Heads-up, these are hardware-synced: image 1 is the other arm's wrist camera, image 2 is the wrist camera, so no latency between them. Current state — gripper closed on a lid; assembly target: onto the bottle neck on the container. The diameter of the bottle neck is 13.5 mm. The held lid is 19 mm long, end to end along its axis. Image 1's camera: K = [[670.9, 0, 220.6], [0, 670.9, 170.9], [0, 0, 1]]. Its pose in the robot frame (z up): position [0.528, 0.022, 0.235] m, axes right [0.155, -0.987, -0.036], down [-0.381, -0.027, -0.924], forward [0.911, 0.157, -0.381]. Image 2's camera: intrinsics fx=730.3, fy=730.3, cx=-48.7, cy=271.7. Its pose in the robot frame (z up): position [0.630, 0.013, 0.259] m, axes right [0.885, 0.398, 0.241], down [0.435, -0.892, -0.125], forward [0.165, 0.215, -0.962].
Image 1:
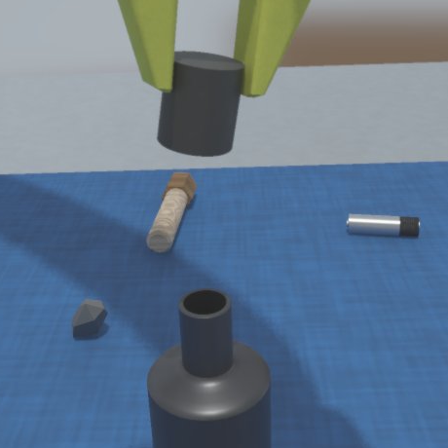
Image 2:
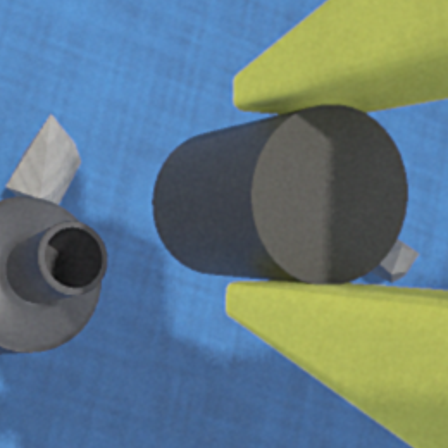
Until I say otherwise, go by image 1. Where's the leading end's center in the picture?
(194, 143)
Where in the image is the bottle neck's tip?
(204, 302)
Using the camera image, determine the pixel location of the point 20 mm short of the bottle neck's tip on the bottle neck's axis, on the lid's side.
(201, 231)
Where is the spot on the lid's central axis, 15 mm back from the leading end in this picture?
(203, 79)
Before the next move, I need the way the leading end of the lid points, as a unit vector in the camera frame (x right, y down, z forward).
[-0.14, 0.93, 0.35]
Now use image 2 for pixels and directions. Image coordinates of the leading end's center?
(216, 203)
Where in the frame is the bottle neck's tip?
(73, 257)
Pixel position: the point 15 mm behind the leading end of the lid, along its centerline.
(300, 197)
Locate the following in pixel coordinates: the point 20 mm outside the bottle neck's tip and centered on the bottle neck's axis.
(126, 238)
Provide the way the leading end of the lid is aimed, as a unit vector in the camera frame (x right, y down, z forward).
[-0.22, -0.05, 0.97]
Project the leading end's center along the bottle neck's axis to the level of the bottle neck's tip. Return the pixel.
(74, 255)
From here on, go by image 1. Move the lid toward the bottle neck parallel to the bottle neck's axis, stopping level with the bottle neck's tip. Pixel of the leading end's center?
(203, 302)
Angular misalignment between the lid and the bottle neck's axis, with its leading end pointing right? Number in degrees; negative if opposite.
-10
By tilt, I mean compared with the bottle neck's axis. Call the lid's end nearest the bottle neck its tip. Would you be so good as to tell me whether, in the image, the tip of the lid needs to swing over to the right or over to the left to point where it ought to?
It needs to swing 10° over to the right.
